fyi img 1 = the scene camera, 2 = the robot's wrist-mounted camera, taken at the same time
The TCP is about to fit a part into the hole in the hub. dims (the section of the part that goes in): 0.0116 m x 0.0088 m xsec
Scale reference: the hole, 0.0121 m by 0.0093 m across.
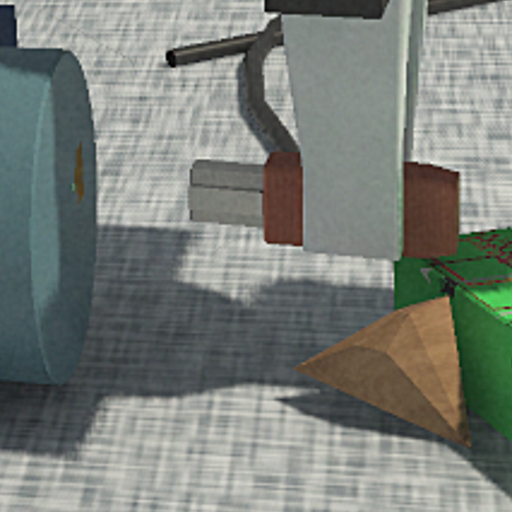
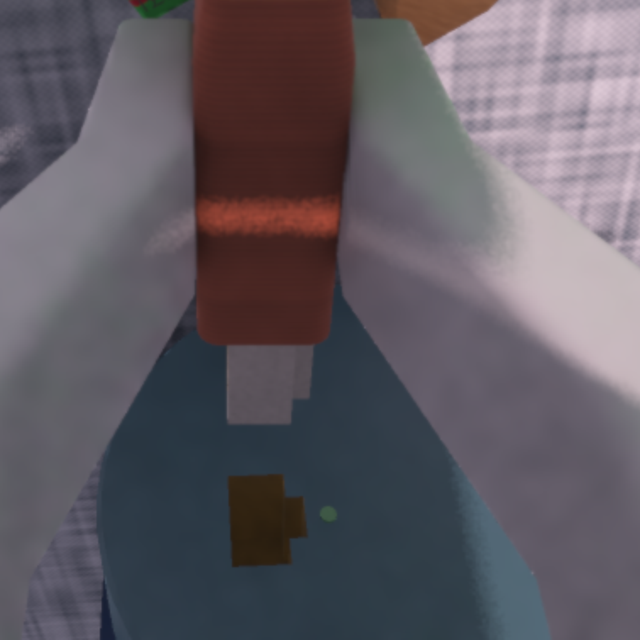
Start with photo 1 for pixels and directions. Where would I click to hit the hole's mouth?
x=79, y=173

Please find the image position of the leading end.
x=192, y=189

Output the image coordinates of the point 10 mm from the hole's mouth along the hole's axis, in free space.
x=127, y=175

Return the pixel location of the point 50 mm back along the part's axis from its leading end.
x=447, y=212

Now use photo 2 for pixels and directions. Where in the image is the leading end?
x=257, y=382

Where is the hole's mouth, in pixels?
x=258, y=518

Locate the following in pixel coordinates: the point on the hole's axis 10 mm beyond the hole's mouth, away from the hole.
x=258, y=471

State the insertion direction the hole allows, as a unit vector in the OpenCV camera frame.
[0.02, 0.79, 0.62]

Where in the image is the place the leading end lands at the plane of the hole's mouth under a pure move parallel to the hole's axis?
x=257, y=501

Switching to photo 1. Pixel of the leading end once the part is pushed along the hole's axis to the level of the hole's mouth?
x=80, y=183

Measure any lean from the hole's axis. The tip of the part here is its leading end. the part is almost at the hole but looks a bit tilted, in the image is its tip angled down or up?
its tip is angled up.

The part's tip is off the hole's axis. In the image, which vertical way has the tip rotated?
Up

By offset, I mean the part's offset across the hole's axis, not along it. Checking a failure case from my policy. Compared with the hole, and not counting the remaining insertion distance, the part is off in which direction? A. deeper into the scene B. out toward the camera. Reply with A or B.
A

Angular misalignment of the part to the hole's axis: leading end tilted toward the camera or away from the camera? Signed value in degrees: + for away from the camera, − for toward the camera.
1

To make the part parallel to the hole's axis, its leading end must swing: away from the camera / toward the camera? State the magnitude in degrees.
Toward, 1°

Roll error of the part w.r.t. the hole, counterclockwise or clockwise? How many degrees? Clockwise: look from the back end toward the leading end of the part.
Clockwise, 2°
